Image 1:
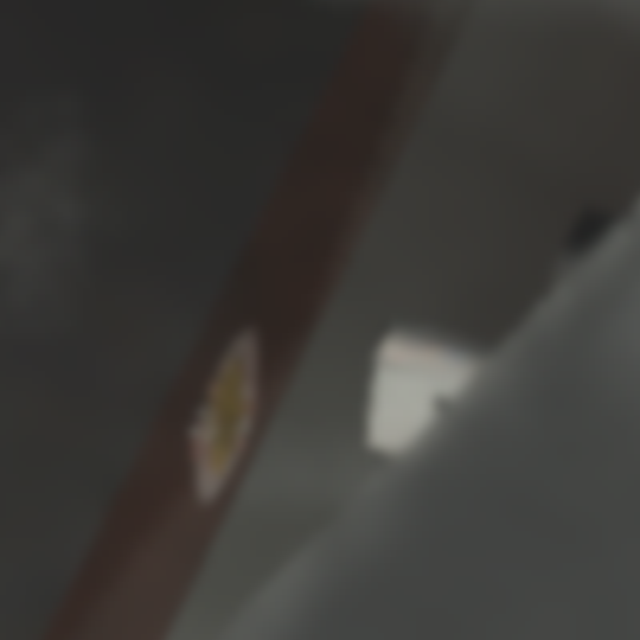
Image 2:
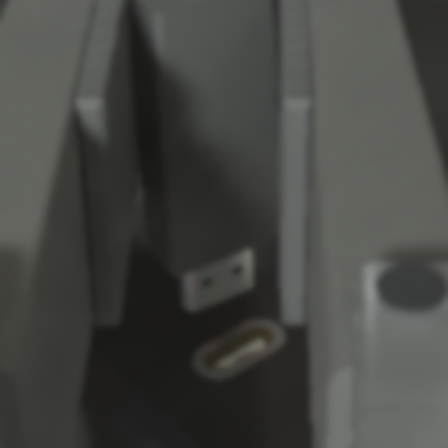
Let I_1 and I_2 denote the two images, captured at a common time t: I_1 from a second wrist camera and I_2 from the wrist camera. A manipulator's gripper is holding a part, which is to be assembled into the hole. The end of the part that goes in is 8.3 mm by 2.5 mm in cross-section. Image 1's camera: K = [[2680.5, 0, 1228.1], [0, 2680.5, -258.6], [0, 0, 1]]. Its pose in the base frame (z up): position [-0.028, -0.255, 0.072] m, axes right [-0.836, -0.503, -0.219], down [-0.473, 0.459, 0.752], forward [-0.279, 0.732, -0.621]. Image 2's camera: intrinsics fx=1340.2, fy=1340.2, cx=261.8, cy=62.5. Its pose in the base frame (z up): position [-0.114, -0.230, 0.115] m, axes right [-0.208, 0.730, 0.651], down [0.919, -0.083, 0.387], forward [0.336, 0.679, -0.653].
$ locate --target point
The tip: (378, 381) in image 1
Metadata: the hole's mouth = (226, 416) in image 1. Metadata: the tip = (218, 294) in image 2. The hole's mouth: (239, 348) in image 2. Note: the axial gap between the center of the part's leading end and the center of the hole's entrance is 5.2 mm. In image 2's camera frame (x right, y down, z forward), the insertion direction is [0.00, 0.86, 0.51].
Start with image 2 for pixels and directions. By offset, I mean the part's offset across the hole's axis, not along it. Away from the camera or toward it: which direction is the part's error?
Away from the camera.
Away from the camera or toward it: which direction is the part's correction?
Toward the camera.
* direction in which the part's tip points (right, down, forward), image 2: [0.03, 0.87, 0.50]
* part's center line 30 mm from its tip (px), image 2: (204, 50)
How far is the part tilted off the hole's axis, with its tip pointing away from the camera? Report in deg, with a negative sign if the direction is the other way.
-1
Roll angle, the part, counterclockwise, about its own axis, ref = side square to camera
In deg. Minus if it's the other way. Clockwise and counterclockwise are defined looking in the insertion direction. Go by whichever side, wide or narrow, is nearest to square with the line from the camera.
+28
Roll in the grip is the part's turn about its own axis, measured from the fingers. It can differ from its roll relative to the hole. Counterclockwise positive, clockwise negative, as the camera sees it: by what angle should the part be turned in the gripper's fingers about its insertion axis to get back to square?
-31°
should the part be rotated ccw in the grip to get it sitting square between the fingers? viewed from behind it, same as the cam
no
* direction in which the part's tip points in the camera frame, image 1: [-0.95, -0.30, -0.07]
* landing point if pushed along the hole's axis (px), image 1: (262, 343)
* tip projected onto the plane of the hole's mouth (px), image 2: (218, 331)
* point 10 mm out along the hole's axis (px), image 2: (238, 275)
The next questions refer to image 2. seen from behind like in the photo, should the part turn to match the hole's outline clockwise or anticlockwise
anticlockwise
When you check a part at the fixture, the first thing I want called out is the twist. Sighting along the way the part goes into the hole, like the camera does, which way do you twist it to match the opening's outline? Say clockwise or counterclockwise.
counterclockwise
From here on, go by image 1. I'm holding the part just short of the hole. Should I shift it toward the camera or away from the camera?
I should shift it toward the camera.
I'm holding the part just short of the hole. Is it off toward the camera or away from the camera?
It's off away from the camera.
